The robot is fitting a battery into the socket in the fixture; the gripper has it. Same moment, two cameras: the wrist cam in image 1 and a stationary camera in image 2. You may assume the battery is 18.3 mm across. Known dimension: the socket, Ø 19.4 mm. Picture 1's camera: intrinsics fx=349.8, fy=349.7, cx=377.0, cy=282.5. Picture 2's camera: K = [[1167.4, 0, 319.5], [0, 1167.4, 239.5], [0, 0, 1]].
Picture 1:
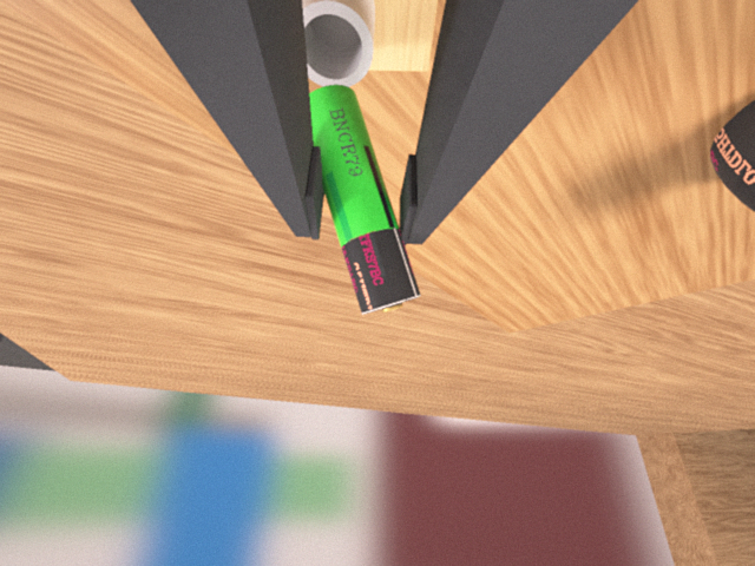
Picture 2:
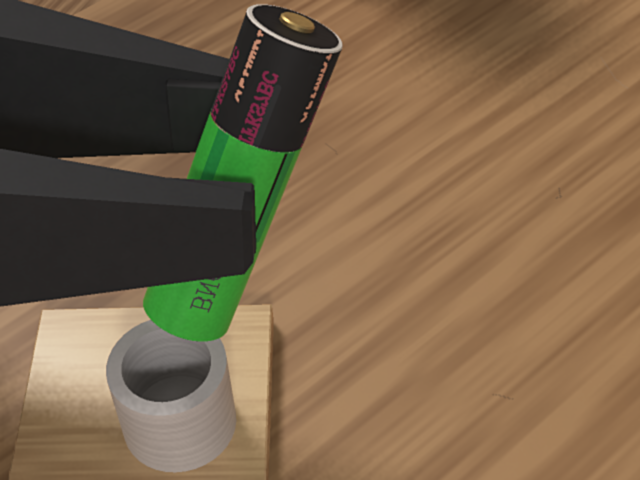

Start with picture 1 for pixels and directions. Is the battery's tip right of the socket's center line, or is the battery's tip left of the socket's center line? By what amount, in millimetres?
right, 1.2 mm
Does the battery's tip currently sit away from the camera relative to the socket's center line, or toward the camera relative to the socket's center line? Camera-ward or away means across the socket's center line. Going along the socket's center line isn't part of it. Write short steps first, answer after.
Picture 1: tip at [327, 104], socket at [332, 49]
Picture 2: tip at [185, 314], socket at [166, 364]
Let g be the gap along the axis, d the offset away from picture 1's camera, and s the offset to the right in picture 1
s ≈ 1.2 mm
In picture 1 it looks 14.2 mm out along the axis: 0.48 g + 0.87 d - 0.01 s = 14.2
In picture 2 it looks 8.8 mm out along the axis: 0.59 g - 0.4 d + 0.7 s = 8.8
Solving: g = 17.9 mm, d = 6.5 mm
Answer: away
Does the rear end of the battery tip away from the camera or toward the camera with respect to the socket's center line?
away
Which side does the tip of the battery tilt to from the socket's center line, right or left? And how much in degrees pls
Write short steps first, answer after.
Tip at [327, 104]
50 mm back along its center line: [376, 257]
If it were straight, that would be at [309, 236]
The difference has a component of 75.8 px right
At about 3.71 px/mm, that's 75.8 / 3.71 = 20.4 mm
Its rear end leans asin(20.4 / 50) = 24° that way, so its tip points left
Answer: left, 24°
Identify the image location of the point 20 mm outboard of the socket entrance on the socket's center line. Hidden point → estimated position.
[326, 88]
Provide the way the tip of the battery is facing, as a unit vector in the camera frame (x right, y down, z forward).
[-0.30, -0.95, 0.07]
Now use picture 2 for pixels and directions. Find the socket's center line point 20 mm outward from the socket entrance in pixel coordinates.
[152, 307]
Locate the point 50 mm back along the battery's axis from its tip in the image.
[267, 99]
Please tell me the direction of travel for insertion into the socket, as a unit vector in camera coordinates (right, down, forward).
[0.04, 0.66, 0.75]
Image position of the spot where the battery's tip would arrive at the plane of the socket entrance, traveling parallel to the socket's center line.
[195, 365]
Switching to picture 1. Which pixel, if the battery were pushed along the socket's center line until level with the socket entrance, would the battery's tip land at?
[332, 69]
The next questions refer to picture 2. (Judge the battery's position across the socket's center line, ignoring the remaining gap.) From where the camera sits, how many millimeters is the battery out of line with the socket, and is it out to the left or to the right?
6.1 mm, to the right
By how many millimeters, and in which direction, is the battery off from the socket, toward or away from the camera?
2.1 mm toward the camera
